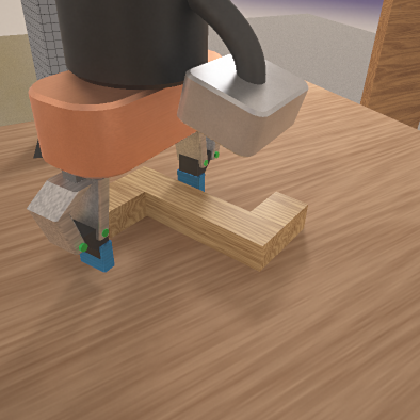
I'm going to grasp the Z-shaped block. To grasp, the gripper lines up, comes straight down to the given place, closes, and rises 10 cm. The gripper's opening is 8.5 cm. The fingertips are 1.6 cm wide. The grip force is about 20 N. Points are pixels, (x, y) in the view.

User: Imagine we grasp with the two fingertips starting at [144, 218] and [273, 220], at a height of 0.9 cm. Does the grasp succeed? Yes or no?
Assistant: No
